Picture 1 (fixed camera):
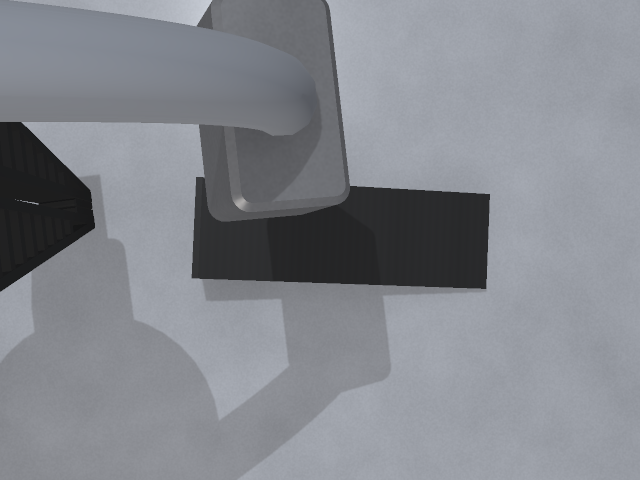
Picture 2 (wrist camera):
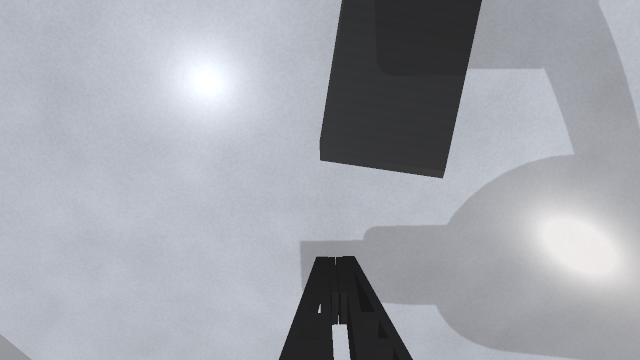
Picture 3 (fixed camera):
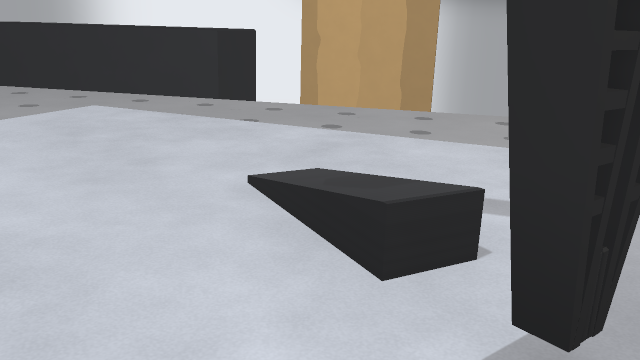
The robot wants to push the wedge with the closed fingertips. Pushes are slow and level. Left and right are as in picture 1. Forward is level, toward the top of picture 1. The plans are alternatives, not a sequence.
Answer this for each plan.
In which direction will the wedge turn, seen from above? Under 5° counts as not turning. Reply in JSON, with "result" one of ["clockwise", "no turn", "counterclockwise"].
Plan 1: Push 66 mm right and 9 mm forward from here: {"result": "clockwise"}
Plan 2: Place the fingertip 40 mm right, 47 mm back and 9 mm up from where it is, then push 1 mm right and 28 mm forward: {"result": "clockwise"}
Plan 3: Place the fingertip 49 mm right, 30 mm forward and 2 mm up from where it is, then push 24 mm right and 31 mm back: {"result": "counterclockwise"}
